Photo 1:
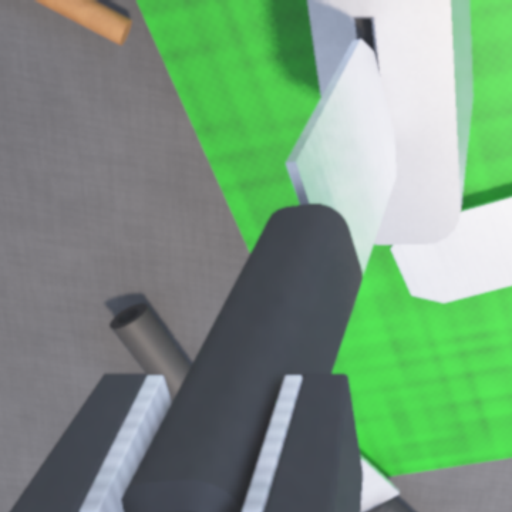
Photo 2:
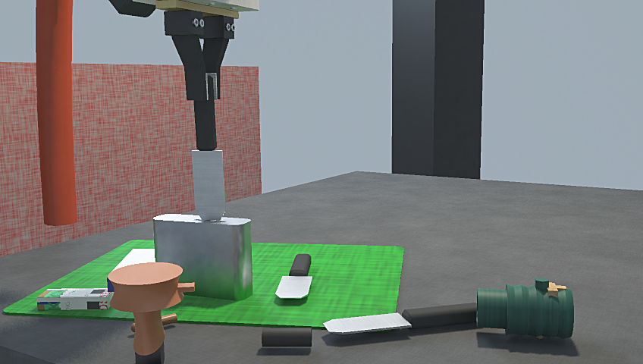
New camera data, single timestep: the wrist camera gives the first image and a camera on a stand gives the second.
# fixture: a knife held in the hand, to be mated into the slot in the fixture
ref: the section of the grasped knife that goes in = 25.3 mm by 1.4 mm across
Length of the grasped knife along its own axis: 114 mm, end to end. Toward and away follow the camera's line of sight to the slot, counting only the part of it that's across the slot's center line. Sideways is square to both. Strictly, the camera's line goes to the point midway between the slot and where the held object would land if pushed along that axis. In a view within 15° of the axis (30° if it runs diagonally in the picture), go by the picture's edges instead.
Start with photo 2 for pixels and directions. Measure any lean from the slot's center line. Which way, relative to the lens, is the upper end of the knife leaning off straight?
Toward the lens
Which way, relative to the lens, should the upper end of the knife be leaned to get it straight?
Away from the lens
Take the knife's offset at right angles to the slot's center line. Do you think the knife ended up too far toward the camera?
No
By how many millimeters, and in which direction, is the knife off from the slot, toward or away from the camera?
2.0 mm away from the camera
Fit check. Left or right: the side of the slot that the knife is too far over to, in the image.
Right
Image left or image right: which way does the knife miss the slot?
Image right
